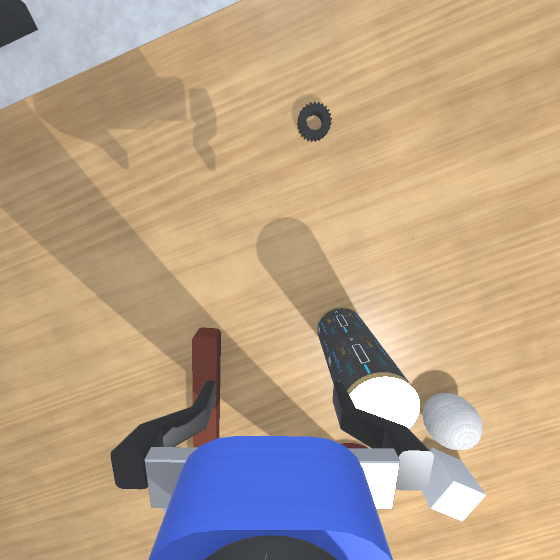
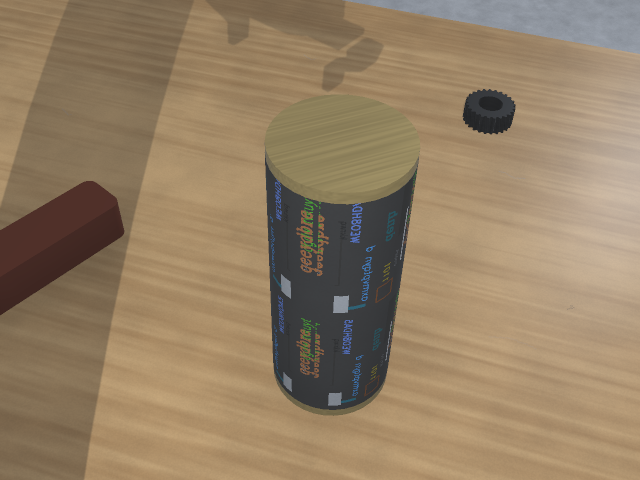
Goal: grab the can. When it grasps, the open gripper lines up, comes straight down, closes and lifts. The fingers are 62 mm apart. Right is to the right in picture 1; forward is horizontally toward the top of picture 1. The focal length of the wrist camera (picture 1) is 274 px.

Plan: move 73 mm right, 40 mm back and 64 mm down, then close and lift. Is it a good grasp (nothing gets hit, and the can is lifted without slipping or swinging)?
Yes.
